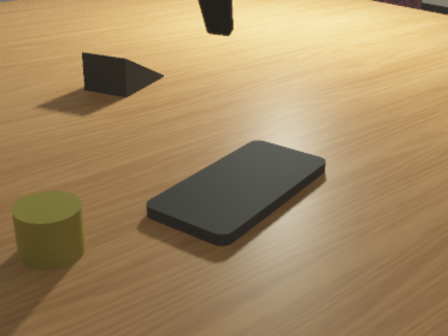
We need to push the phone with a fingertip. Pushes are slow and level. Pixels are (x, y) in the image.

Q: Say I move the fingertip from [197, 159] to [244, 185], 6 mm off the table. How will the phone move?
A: It slides along with almost no turn.
